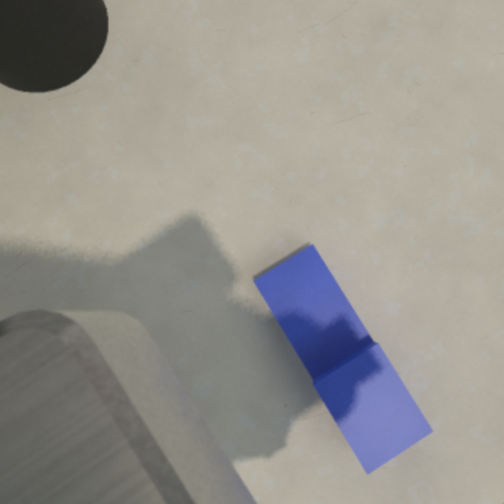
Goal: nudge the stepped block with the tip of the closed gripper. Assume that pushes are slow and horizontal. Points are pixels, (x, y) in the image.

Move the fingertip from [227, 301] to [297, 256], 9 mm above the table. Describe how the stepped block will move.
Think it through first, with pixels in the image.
In the image, it goes mostly right.
The center of mass is at [348, 369].
The push's line passes above the center of mass.
Pushing right, above the center of mass, turns it clockwise.
Answer: It slides, and turns clockwise by about 25° (seen from above).
